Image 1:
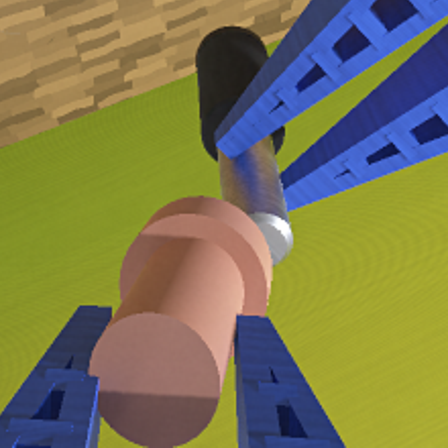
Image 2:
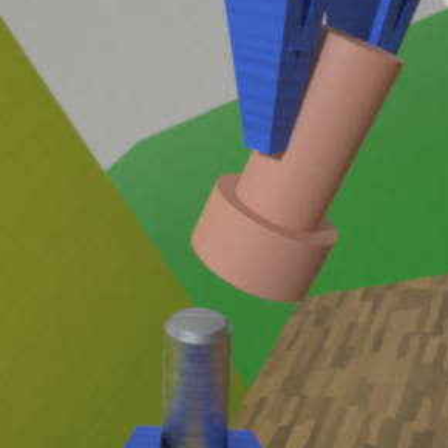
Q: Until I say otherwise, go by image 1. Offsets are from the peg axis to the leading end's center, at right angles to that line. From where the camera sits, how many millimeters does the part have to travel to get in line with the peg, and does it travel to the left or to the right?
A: 9.4 mm, to the right
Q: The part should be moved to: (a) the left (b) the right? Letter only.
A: b
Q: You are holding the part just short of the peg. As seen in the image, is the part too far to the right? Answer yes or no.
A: No
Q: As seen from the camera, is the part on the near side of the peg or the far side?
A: near
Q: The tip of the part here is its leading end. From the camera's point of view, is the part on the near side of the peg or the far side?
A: The near side.
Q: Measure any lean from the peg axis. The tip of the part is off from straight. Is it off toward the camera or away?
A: away
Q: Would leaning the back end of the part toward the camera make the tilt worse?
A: Yes
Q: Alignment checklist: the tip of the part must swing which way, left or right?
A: left
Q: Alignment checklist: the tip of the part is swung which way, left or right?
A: right
